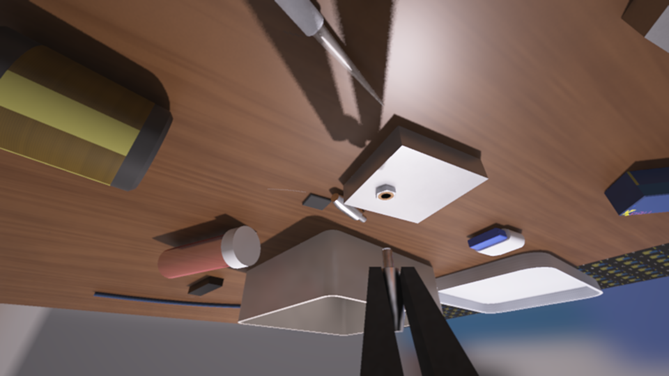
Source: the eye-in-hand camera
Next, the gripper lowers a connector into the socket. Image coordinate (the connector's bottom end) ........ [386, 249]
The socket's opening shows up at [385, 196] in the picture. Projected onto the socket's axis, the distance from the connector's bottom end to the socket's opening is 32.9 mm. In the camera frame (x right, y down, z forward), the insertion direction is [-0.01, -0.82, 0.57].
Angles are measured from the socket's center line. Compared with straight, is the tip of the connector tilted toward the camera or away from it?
The tip is tilted 4° toward the camera.
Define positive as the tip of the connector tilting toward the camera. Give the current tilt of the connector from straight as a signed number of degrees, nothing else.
4
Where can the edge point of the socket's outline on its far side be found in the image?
[386, 198]
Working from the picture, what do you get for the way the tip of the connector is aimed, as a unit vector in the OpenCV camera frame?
[-0.02, -0.86, 0.50]
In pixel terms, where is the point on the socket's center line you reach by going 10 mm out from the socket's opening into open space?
[387, 210]
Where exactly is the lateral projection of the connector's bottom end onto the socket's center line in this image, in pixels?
[392, 248]
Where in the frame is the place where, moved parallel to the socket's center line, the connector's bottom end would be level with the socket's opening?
[380, 197]
